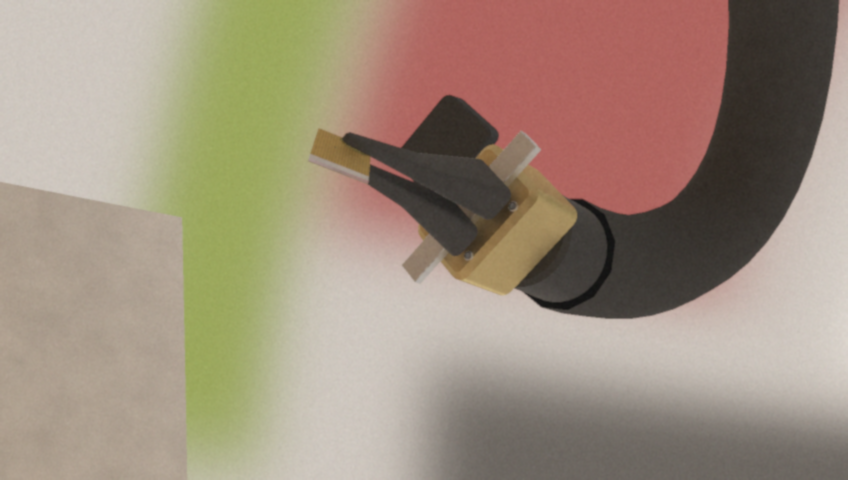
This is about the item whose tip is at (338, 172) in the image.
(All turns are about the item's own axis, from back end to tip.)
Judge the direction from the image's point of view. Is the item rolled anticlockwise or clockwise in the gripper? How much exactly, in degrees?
17.7 degrees anticlockwise

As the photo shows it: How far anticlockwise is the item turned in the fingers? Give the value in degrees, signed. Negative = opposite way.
17.7
